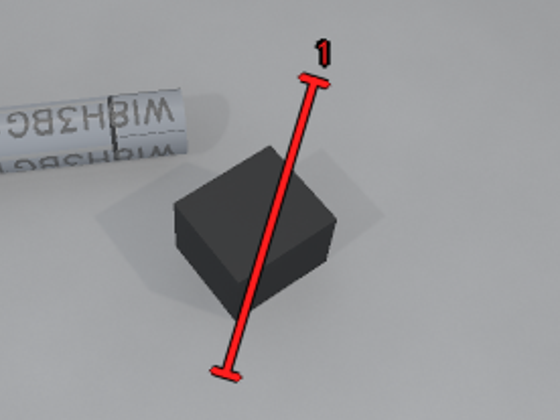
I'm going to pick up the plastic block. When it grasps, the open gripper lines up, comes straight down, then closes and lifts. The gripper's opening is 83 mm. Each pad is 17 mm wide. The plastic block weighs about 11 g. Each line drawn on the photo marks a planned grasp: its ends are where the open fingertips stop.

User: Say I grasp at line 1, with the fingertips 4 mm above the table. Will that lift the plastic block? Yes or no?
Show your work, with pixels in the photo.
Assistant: Open fingertips: (225, 374) and (314, 80)
Way in: clear.
The fingers overlap it by 16 mm from their tips.
Width at the pads: 35 mm
Once gripped, the pads press on it head-on.
Weight: about 11 g
Center of mass: (252, 233), 3 mm horizontally from the middle of where it's gripped
The pads can hold that.
Answer: Yes
